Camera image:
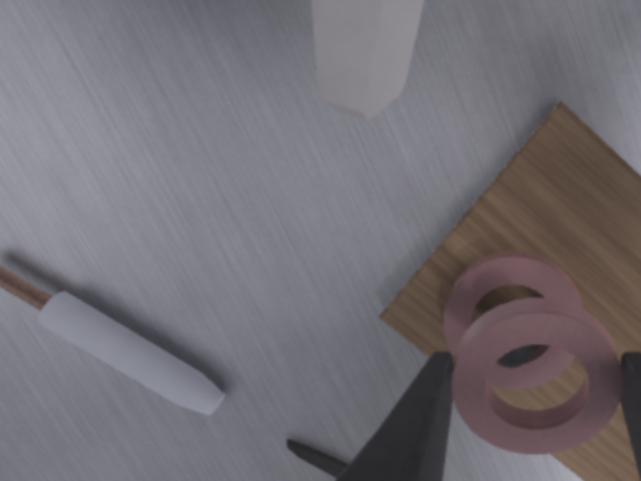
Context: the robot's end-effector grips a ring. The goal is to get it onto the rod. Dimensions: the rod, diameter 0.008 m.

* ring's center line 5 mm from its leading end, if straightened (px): [535, 381]
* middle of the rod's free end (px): [510, 350]
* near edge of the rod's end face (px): [511, 335]
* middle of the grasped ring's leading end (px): [536, 369]
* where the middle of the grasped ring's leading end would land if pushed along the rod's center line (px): [536, 353]

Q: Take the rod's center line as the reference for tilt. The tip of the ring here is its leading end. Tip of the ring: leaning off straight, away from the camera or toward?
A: Toward
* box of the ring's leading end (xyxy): [454, 297, 617, 434]

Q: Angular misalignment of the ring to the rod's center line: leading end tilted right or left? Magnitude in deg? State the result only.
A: left, 3°

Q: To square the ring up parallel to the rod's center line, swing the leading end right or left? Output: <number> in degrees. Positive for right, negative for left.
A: 3
